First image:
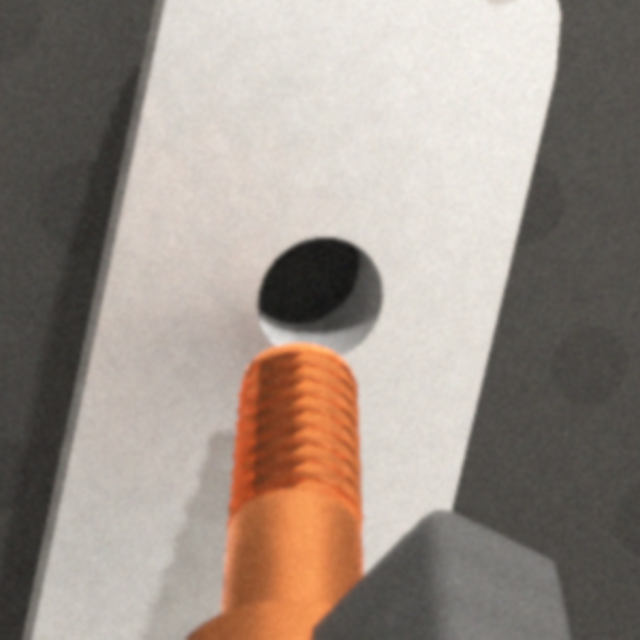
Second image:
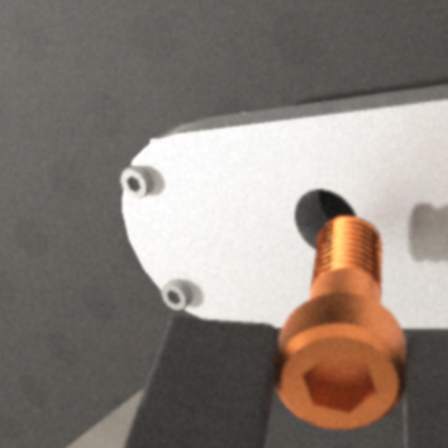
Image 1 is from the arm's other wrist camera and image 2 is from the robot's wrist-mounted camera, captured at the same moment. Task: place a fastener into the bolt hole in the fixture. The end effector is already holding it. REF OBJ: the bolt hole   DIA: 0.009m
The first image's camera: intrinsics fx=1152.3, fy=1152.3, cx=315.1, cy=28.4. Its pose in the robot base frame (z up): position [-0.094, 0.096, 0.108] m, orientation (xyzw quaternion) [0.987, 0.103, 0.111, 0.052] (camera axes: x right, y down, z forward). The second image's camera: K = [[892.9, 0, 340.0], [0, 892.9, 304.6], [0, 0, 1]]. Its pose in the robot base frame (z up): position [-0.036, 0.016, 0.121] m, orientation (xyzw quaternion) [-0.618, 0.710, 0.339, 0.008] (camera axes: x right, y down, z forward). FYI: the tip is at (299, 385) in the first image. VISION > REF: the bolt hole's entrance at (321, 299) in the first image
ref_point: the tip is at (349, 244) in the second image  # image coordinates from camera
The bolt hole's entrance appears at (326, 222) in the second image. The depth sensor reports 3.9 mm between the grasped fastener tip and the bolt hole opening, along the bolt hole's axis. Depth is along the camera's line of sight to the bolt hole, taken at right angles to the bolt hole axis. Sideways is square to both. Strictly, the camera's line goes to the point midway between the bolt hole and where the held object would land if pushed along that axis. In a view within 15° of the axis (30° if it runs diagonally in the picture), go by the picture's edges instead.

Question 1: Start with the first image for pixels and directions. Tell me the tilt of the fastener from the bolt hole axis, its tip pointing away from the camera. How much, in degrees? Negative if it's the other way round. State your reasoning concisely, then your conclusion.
Tip at (299, 385)
10 mm back along its center line: (295, 509)
If it were straight, that would be at (332, 458)
The difference has a component of 32.6 px further from the camera
At about 15.5 px/mm, that's 32.6 / 15.5 = 2.1 mm
Its tail end leans asin(2.1 / 10) = 12° that way, so its tip points nearer to the camera
=> -12
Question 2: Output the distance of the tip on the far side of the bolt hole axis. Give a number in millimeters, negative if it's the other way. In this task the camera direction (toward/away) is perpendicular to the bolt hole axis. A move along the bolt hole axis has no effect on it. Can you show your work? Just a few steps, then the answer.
The first image: tip at (299, 385), bolt hole at (321, 299)
The second image: tip at (349, 244), bolt hole at (326, 222)
Let g be the gap along the axis, d the offset away from the first image's camera, and s the offset to the right in the first image
s ≈ -4.0 mm
In the first image it looks 4.0 mm out along the axis: 0.4 g + 0.91 d + 0.06 s = 4.0
In the second image it looks -0.3 mm out along the axis: 0.6 g - 0.8 d + 0.09 s = -0.3
Solving: g = 4.0 mm, d = 2.9 mm
=> 2.9
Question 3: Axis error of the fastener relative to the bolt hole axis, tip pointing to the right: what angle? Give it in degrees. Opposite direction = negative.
19
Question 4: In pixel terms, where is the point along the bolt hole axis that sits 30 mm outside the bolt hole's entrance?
(465, 537)
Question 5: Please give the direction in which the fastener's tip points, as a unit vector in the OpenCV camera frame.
[0.01, -0.45, 0.89]
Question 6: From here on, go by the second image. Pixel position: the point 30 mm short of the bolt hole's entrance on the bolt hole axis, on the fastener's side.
(190, 346)
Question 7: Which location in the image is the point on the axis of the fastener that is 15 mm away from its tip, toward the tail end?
(344, 314)
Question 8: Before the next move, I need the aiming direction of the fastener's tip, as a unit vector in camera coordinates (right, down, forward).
[0.04, -0.54, 0.84]
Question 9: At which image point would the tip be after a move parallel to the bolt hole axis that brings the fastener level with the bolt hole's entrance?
(362, 230)
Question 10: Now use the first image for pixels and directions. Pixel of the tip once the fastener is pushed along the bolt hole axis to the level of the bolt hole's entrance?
(288, 361)
